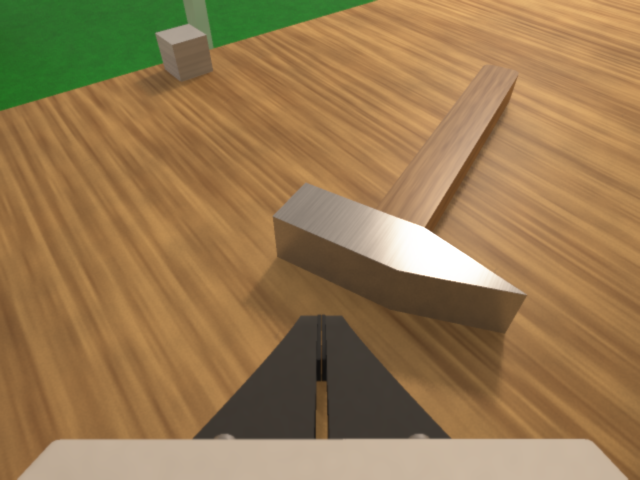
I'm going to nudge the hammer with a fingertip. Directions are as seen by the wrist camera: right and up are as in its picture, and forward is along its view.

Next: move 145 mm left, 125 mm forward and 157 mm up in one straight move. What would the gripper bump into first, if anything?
Nothing
